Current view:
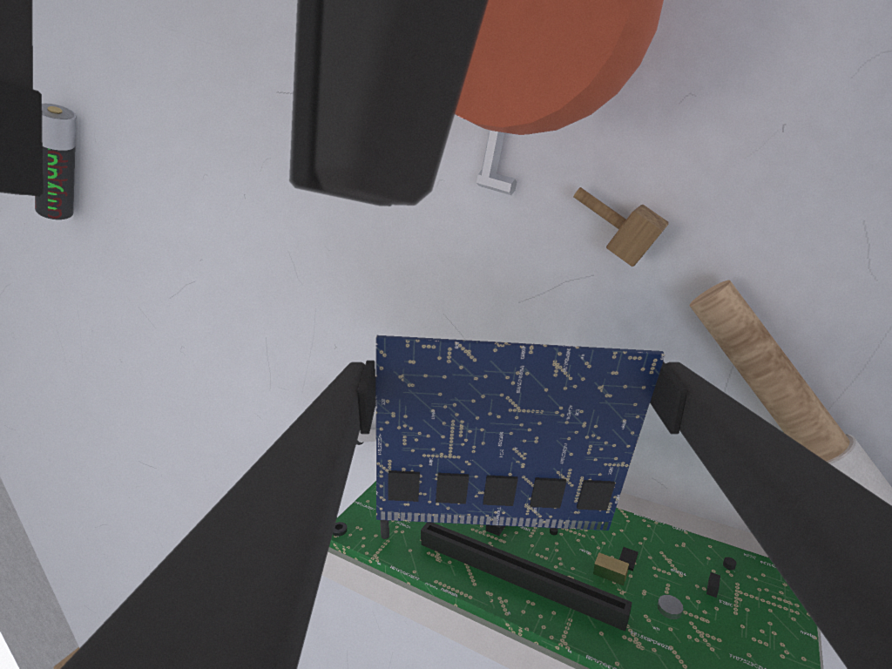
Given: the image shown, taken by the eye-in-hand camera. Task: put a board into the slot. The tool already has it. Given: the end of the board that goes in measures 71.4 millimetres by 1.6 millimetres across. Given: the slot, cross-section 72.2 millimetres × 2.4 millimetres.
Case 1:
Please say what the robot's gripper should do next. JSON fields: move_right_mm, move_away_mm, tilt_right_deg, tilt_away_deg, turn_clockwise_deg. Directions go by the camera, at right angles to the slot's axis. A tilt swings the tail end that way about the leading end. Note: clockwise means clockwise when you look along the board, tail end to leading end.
{"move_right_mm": 8.9, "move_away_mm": 12.3, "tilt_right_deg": -4, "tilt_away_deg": 7, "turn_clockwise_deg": 29}
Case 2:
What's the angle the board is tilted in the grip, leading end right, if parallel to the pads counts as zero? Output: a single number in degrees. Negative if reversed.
-3.6
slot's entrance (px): (518, 563)
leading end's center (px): (493, 523)
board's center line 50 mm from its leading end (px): (513, 393)
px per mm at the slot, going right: 2.9
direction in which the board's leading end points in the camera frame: [-0.06, 0.86, 0.51]
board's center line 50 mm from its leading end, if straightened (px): (500, 379)
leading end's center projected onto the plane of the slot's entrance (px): (489, 589)
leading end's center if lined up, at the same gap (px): (523, 499)
